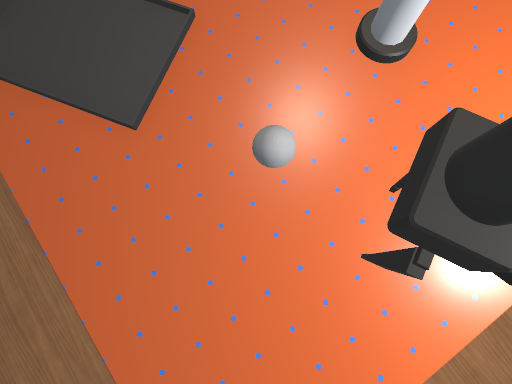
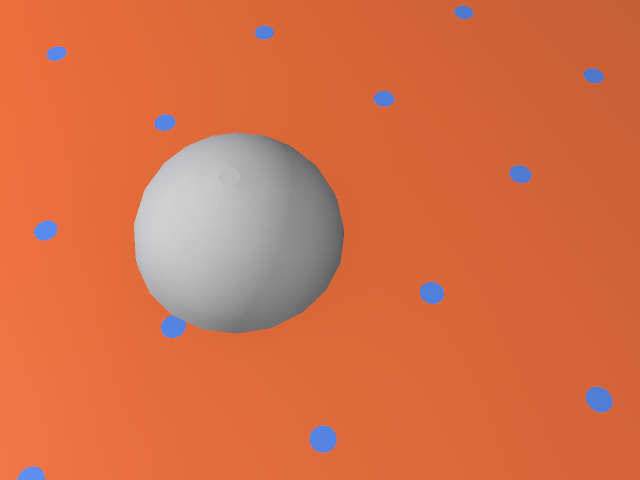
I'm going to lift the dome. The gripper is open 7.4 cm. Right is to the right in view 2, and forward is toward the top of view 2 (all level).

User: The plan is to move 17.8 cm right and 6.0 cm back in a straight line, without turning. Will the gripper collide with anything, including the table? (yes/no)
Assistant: no
